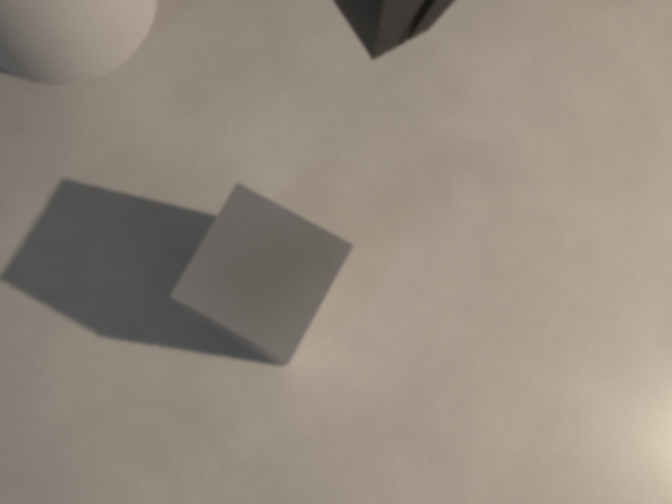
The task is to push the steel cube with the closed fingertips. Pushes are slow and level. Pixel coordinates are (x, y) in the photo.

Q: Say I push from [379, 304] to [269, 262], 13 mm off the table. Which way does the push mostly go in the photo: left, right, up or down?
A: left

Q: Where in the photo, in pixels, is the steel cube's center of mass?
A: [262, 282]

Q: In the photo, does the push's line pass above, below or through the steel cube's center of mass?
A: Above it

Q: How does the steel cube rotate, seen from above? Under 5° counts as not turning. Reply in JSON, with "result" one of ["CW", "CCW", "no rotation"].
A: {"result": "CCW"}
